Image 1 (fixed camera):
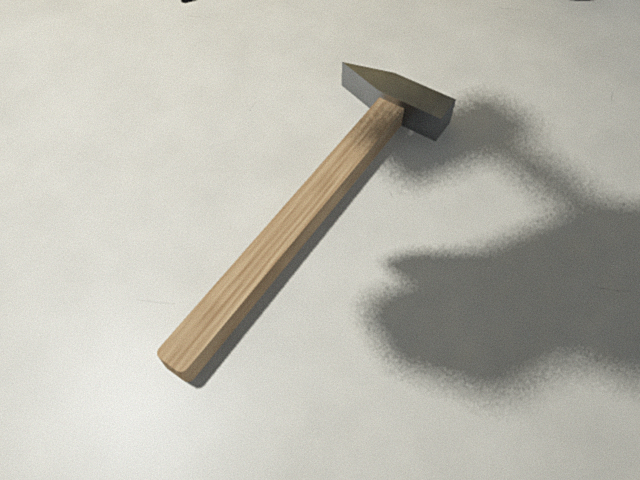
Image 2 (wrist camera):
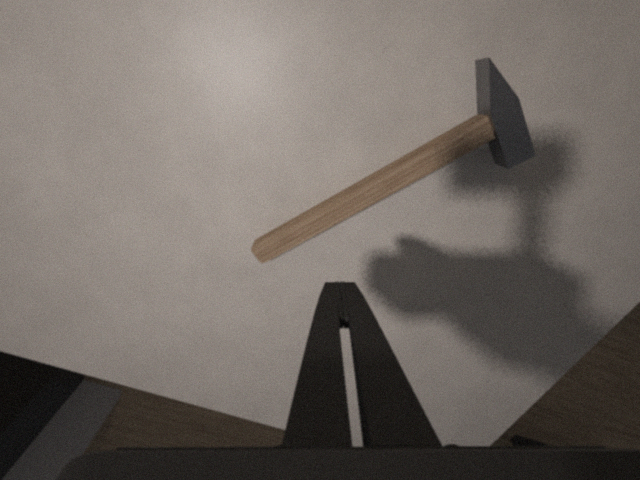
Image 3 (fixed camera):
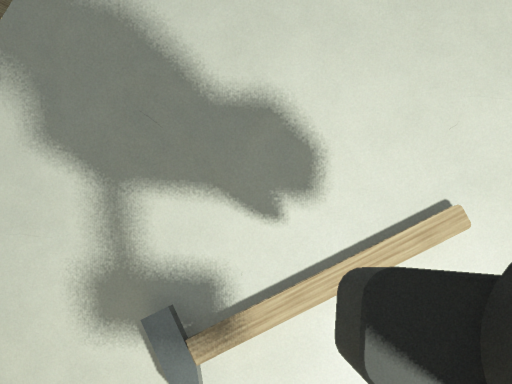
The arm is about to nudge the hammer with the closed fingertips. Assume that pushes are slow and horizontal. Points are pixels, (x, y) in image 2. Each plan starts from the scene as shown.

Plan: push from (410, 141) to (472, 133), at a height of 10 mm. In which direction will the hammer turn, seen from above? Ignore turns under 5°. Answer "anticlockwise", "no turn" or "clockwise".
anticlockwise

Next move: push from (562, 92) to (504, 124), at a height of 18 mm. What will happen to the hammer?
It slides along with almost no turn.

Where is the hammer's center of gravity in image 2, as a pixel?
(479, 133)

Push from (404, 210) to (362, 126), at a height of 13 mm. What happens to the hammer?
It slides, and turns clockwise by about 35° (seen from above).

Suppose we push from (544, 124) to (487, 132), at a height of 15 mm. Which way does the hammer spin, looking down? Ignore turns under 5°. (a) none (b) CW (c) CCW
a

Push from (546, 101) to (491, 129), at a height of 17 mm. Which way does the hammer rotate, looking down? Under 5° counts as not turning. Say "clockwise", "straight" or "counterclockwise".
straight

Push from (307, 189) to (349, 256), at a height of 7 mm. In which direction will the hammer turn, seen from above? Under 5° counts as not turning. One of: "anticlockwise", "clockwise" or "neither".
anticlockwise

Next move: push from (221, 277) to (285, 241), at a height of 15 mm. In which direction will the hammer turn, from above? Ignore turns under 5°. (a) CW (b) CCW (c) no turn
c

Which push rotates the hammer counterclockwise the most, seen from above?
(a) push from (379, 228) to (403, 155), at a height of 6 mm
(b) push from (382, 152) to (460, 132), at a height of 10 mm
(b)

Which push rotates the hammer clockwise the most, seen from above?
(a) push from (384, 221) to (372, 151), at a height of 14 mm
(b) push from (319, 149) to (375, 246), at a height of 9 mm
(a)
